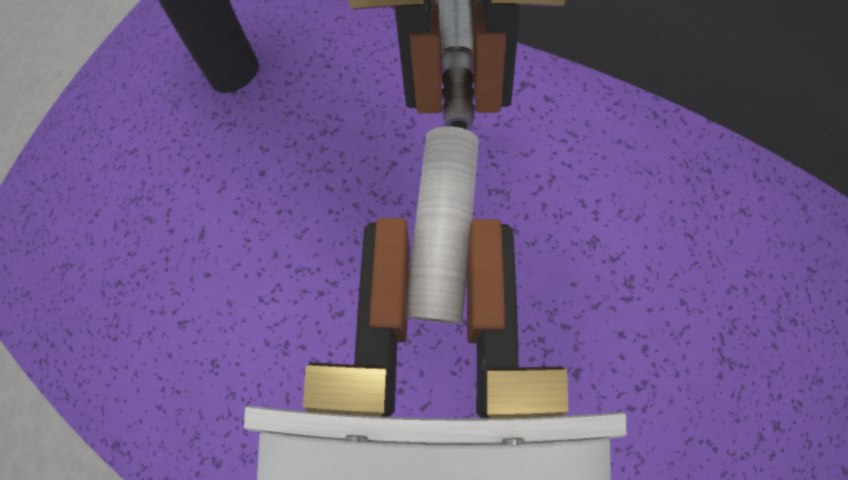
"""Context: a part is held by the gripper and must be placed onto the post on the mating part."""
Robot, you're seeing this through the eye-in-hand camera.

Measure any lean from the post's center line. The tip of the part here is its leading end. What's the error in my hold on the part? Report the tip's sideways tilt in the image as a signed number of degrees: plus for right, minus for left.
6°
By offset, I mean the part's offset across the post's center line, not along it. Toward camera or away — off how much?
1.8 mm toward the camera.
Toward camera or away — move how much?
1.8 mm away from the camera.
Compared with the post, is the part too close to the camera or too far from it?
Too close
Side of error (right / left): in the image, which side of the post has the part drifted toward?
Left
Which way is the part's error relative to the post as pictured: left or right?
Left
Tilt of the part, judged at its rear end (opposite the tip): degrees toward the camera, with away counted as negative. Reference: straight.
-9°
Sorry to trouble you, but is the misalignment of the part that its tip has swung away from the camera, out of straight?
No
